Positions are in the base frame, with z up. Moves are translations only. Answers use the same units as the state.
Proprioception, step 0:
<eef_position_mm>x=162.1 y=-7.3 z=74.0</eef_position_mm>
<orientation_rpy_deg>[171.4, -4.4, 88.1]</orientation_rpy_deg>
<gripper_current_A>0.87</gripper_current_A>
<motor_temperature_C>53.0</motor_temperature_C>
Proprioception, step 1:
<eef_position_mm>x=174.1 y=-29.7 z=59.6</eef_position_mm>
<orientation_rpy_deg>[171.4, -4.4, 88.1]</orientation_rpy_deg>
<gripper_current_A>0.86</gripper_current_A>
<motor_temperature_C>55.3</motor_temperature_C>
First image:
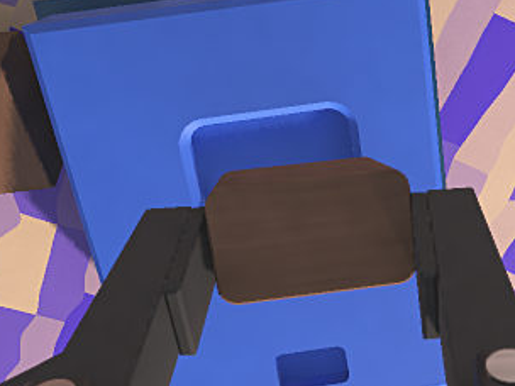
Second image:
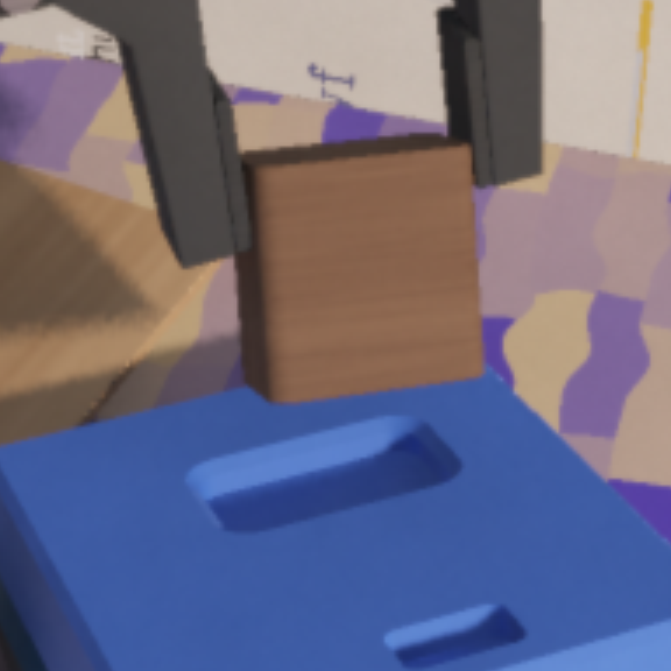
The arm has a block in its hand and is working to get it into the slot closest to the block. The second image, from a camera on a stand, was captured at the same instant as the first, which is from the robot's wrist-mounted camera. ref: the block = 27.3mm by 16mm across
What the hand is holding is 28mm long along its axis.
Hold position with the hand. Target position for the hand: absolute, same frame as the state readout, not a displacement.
x=174.1 y=-29.7 z=59.6
